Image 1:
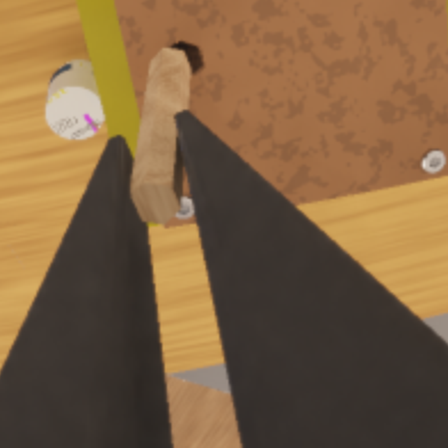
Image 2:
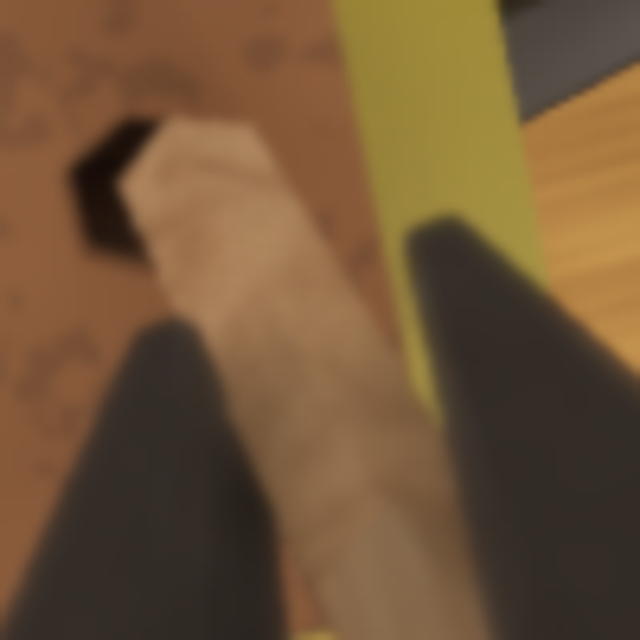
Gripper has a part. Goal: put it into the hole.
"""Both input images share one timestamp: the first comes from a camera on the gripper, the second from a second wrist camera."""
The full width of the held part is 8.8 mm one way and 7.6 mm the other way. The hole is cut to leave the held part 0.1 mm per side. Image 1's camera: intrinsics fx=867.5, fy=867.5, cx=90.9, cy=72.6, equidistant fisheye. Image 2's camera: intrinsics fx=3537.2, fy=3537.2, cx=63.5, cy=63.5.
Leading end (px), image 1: [170, 65]
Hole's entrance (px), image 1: [183, 60]
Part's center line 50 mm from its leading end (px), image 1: [155, 196]
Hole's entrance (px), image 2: [149, 196]
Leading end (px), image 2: [200, 190]
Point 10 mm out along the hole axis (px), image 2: [165, 266]
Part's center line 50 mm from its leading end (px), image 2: [410, 573]
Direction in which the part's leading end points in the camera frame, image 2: [-0.13, -0.27, 0.95]
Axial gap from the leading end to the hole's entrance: 1 mm
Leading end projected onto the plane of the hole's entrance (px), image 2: [199, 184]
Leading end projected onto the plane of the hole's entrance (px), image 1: [170, 63]

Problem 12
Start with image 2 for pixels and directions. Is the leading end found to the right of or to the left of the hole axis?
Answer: Right

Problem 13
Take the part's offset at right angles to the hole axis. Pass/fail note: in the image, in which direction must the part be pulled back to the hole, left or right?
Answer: Left

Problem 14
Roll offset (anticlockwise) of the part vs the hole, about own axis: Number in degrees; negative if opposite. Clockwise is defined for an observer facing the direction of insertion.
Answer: 10

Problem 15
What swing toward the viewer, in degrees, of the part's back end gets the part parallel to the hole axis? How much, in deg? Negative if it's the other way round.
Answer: -2

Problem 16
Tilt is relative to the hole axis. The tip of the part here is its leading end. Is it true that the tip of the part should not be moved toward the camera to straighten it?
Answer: No

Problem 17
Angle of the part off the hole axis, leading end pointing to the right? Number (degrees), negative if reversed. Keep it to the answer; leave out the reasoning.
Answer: -5

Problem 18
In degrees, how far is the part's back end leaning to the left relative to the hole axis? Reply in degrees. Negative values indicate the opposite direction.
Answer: -5
